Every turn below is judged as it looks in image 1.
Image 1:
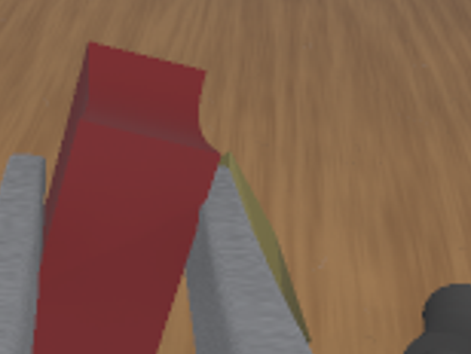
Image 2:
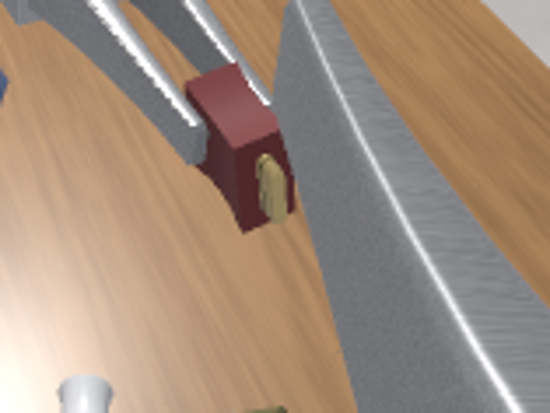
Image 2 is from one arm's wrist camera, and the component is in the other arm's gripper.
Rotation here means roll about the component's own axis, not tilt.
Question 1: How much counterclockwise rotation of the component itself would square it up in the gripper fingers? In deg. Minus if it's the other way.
10.7
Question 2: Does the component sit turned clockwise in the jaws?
Yes
